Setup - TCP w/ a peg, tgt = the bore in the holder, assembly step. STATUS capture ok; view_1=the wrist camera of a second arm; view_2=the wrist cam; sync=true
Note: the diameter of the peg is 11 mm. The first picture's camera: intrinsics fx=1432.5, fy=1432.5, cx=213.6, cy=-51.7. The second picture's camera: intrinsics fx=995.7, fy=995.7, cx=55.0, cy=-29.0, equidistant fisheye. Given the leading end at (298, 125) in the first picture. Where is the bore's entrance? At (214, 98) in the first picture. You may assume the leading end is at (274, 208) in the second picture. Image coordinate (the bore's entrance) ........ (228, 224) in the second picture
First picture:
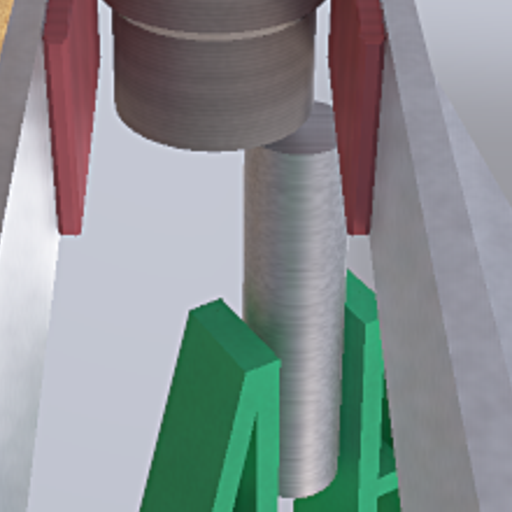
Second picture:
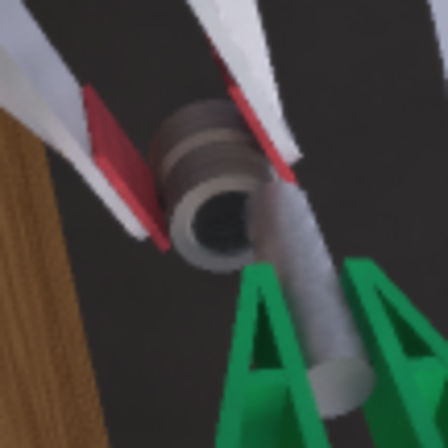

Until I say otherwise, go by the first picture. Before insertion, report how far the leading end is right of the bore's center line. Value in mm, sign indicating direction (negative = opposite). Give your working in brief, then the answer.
Leading end at (298, 125), bore at (214, 98)
Gap along the axis ≈ 2.8 mm
Pushed straight in, it lands at (299, 102)
Its miss has a component of 85.0 px right
Scale that way ≈ 9.93 px/mm
Offset = 85.0 / 9.93 = 8.6 mm
So: 8.6

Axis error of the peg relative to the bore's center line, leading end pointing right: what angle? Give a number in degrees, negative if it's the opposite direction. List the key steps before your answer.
Leading end at (298, 125)
30 mm back along its center line: (291, 362)
If it were straight, that would be at (291, 362)
The difference has a component of 0.0 px left
At about 9.12 px/mm, that's 0.0 / 9.12 = 0.0 mm
Its tail end leans asin(0.0 / 30) = 0° that way
So: 0
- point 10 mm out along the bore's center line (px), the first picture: (214, 182)
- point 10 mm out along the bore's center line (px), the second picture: (237, 258)
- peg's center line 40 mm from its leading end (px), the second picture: (328, 367)
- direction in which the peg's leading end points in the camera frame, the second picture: [0.00, -0.34, 0.94]
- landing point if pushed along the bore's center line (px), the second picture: (271, 199)

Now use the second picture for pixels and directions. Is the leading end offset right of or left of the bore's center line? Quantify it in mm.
right, 8.2 mm
